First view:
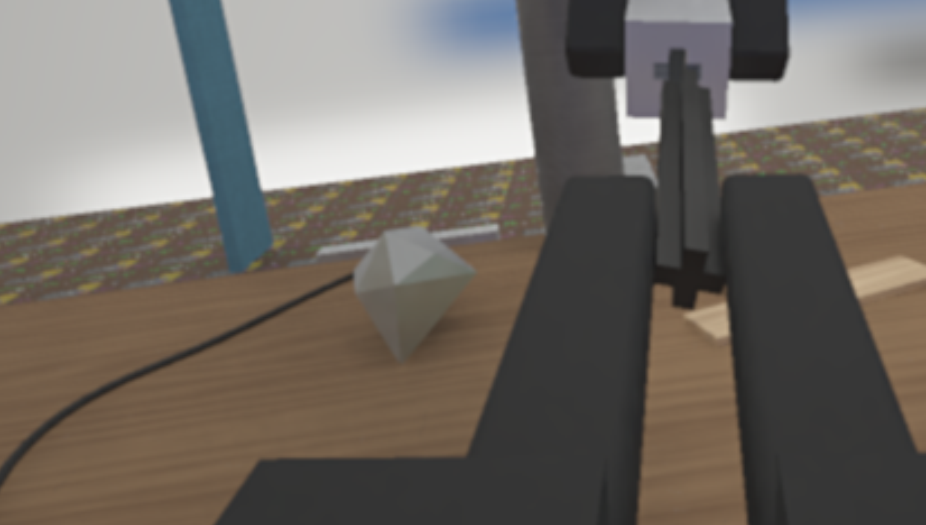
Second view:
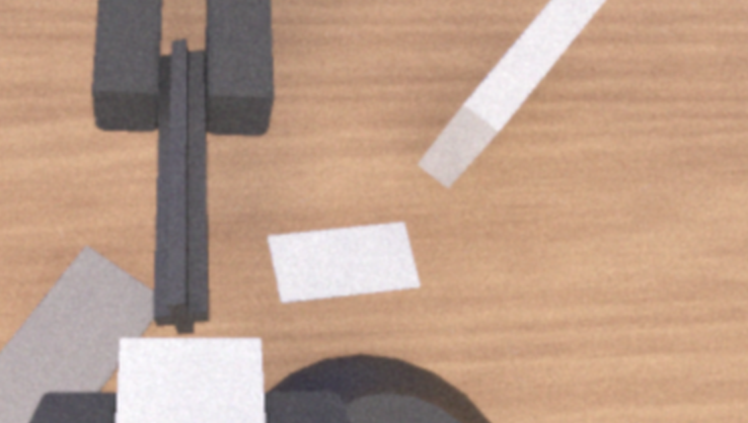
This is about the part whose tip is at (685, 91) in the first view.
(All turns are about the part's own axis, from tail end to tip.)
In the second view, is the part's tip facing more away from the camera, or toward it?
toward
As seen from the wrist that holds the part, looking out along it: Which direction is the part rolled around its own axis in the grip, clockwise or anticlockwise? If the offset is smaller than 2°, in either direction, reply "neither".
clockwise
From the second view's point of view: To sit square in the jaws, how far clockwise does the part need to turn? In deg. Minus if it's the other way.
12
